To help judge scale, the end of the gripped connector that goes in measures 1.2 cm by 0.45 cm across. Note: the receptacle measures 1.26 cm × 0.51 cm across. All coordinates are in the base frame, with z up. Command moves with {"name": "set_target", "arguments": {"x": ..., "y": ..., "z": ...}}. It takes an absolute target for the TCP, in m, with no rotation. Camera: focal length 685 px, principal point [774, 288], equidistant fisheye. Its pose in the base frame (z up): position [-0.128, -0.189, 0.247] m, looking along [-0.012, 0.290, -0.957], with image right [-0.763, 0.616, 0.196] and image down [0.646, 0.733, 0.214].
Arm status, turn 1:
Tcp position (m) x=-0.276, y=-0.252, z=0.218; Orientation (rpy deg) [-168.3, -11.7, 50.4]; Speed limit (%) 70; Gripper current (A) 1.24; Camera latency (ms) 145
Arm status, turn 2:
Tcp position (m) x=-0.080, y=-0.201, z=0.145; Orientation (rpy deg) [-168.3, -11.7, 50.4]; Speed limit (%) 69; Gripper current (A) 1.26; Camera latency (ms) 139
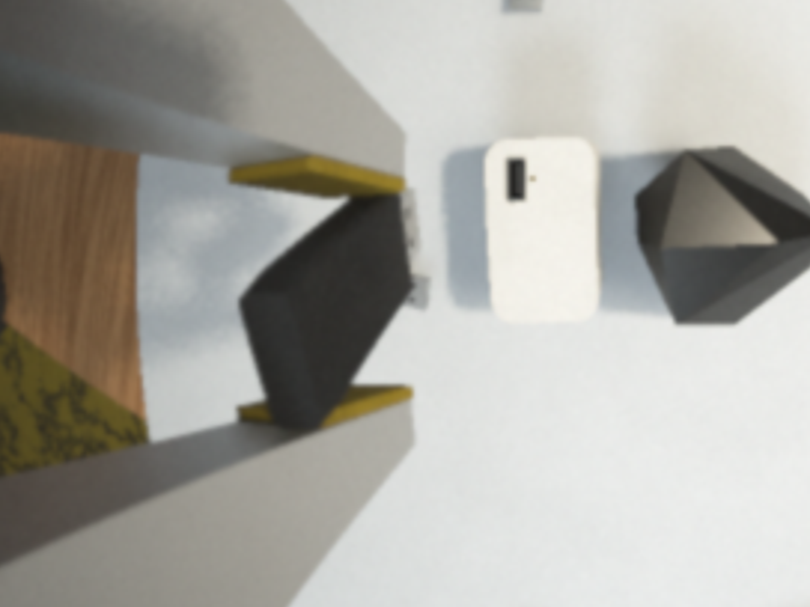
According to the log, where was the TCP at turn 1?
x=-0.276, y=-0.252, z=0.218
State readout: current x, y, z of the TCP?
x=-0.080, y=-0.201, z=0.145
